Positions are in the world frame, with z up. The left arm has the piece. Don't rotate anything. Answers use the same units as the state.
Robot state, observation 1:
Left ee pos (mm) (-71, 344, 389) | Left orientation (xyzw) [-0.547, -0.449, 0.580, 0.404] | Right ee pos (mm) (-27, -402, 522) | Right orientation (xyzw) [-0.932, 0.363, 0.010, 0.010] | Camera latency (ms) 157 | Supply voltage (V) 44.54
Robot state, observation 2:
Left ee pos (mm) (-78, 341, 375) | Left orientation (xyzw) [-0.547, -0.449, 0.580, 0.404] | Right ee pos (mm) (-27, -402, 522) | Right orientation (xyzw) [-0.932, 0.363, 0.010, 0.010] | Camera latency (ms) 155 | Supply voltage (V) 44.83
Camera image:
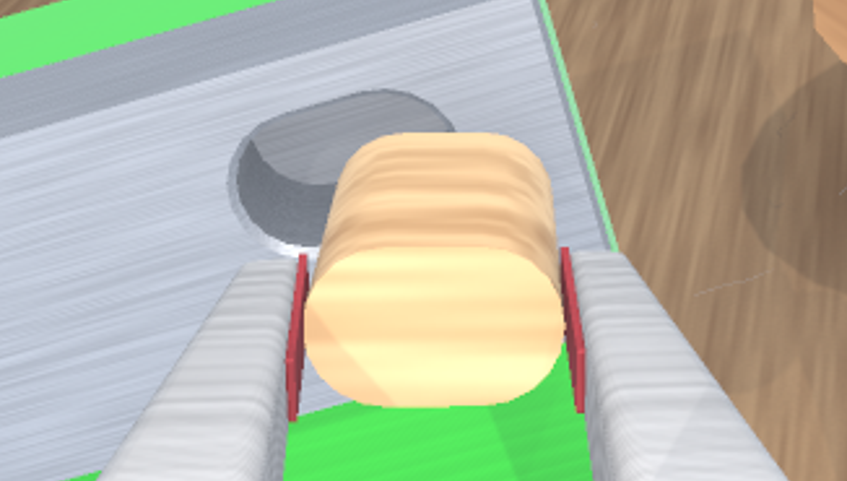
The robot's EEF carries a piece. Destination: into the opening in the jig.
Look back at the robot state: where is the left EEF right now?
(-78, 341, 375)
